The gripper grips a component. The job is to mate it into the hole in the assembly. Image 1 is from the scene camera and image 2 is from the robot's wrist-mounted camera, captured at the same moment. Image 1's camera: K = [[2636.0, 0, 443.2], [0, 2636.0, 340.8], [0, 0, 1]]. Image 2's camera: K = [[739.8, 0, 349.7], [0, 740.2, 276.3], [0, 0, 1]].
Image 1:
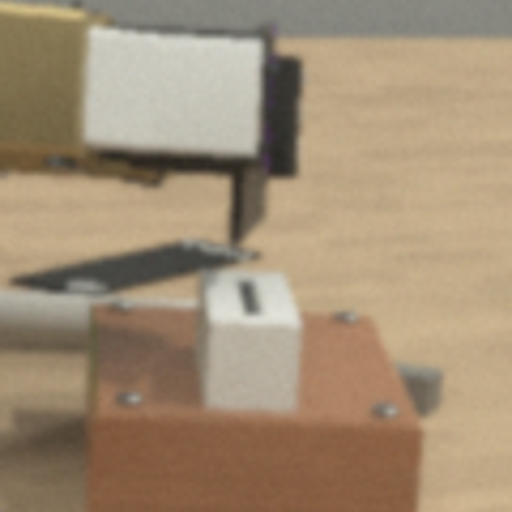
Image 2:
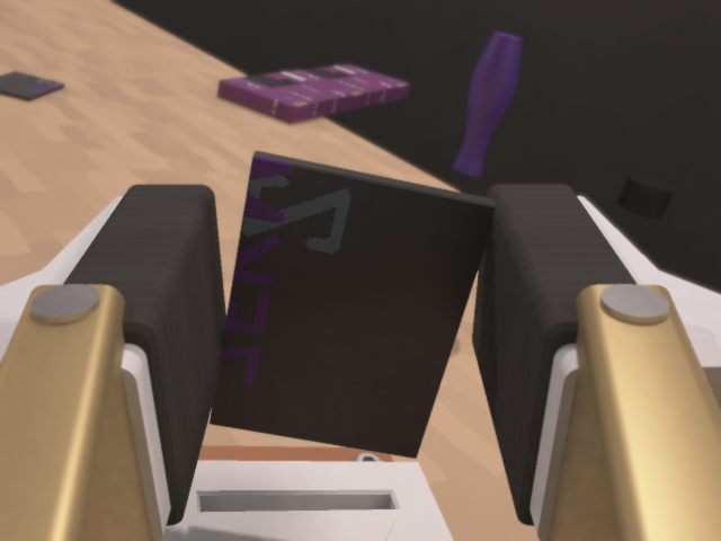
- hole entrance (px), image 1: x=248, y=296
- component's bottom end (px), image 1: x=247, y=230
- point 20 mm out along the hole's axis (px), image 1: x=256, y=174
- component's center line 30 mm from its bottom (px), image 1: x=257, y=43
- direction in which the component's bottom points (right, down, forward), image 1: [-0.07, 0.97, 0.23]
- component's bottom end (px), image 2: x=314, y=437
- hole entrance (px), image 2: x=301, y=500
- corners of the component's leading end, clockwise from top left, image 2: x=211, y=413, x=414, y=448, x=415, y=460, x=208, y=425
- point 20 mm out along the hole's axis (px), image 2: x=335, y=365
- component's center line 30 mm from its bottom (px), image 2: x=372, y=197
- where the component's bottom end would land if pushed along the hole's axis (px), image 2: x=297, y=505
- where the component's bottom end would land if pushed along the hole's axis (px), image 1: x=242, y=295

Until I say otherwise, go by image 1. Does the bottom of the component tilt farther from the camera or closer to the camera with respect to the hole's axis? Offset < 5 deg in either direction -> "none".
none

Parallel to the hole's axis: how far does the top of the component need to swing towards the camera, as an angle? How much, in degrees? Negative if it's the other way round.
0

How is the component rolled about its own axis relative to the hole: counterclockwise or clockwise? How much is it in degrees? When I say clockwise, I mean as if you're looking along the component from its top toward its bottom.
clockwise, 13 deg

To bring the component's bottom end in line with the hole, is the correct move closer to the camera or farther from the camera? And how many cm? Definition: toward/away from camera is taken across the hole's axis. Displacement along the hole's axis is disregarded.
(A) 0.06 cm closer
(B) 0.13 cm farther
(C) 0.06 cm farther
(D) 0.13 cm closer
A

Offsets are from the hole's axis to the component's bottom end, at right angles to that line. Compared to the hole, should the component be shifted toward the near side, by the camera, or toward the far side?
Toward the near side, 0.6 mm.

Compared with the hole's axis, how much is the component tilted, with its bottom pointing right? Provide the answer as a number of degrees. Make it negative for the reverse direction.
0
